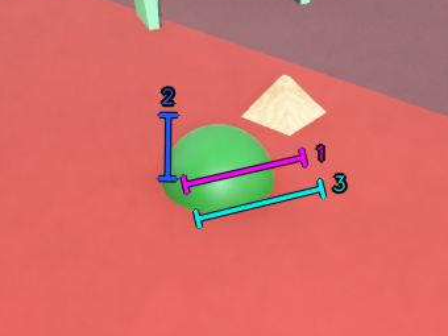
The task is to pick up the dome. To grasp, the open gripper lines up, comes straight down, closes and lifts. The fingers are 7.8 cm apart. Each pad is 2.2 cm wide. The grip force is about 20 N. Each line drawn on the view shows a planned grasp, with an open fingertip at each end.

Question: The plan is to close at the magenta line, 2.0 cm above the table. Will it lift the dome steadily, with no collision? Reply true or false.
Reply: false
